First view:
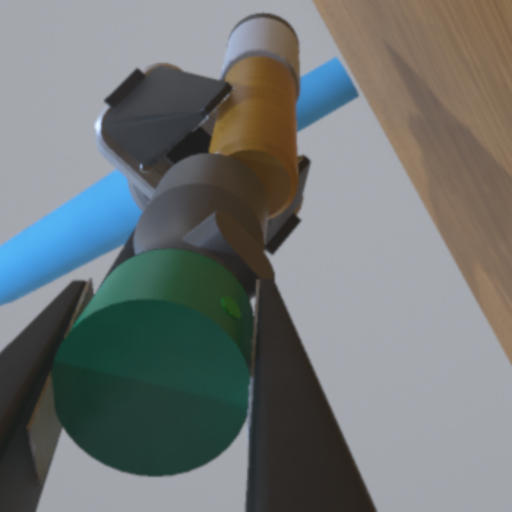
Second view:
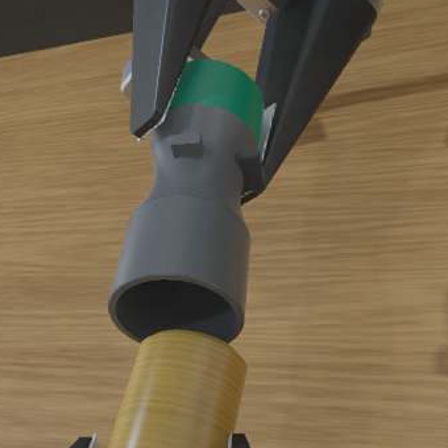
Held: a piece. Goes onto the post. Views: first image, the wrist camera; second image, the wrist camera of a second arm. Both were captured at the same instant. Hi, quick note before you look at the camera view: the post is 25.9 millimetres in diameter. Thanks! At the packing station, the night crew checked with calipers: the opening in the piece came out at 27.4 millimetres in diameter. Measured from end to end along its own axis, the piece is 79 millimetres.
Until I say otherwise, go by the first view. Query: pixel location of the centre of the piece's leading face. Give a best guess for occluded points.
x=211, y=207

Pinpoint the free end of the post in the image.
x=250, y=185

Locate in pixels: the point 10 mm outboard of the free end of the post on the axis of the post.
x=248, y=205

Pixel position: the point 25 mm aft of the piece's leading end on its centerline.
x=198, y=247

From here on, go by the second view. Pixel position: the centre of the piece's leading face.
x=176, y=317

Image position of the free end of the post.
x=195, y=352

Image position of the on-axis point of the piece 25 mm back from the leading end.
x=189, y=236

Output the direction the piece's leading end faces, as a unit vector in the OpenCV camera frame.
[-0.04, 0.76, -0.65]

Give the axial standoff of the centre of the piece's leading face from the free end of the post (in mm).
2.7

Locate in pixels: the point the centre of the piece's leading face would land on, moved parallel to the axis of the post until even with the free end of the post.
x=173, y=327

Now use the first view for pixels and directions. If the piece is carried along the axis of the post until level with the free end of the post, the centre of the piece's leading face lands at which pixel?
x=212, y=202

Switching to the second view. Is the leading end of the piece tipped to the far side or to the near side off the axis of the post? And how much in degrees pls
8 degrees to the near side

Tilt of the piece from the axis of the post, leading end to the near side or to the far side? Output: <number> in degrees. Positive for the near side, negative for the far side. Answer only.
8

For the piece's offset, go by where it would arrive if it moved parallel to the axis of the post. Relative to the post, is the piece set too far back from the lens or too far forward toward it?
Too far forward toward the lens, 9.7 mm.

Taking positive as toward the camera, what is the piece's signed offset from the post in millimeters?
+9.7 mm

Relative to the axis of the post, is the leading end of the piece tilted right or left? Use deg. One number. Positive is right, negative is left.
6

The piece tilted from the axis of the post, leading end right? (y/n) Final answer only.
Yes
